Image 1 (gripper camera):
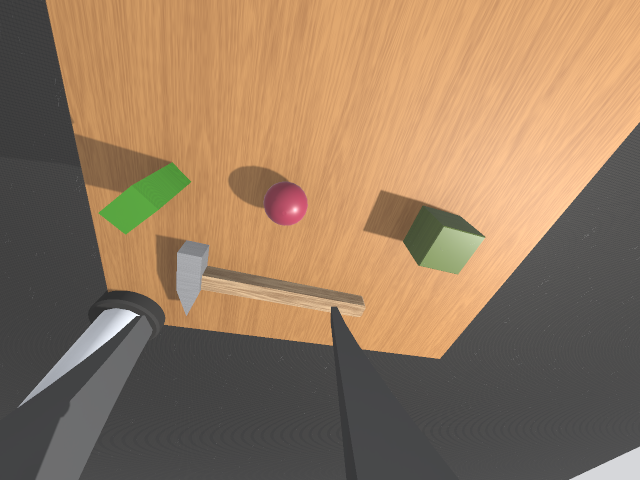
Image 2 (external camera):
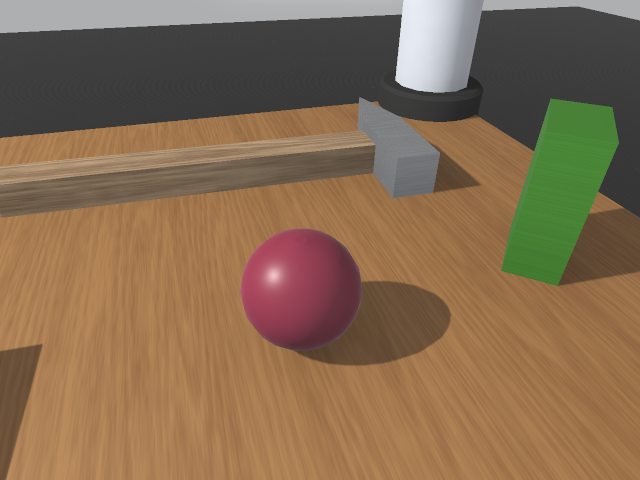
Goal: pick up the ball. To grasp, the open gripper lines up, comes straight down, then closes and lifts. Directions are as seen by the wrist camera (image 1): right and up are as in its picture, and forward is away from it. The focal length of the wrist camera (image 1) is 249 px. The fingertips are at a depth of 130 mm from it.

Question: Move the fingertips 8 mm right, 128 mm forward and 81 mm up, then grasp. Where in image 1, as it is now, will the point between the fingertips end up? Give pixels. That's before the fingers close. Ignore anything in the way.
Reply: (287, 201)

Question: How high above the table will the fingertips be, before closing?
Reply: 27 mm

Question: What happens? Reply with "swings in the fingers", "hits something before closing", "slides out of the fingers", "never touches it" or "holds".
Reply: holds

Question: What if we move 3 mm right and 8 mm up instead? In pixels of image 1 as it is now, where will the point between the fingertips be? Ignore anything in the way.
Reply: (247, 302)

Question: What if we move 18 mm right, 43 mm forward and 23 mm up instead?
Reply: (286, 265)
